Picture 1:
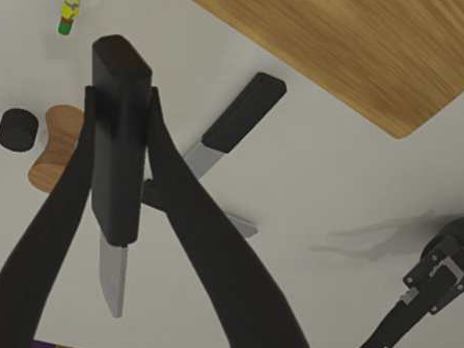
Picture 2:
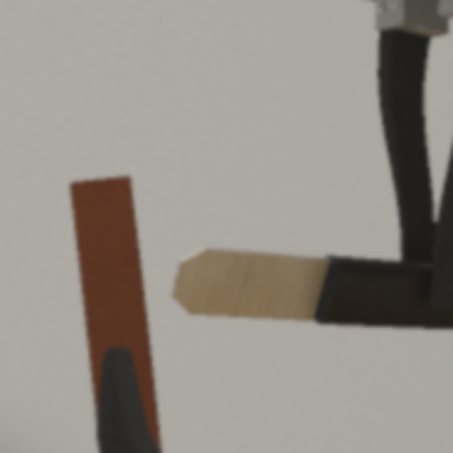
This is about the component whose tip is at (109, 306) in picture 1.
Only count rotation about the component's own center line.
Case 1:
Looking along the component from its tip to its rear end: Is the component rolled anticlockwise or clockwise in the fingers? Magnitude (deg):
Clockwise, 18°
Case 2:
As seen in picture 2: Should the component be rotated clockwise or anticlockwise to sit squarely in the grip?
Anticlockwise
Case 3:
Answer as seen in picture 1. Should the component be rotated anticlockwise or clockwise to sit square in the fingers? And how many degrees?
Clockwise, 18°
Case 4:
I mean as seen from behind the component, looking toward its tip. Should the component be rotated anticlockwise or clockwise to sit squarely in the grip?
Clockwise
